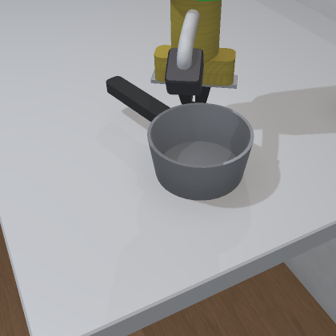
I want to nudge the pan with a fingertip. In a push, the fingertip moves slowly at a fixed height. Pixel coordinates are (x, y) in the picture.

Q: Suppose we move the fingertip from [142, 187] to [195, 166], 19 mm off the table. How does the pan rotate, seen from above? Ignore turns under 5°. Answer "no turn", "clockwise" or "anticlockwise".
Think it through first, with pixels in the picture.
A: In the picture, it goes mostly right.
The center of mass is at [194, 151].
The push's line passes below the center of mass.
Pushing right, below the center of mass, turns it counterclockwise.
Answer: anticlockwise
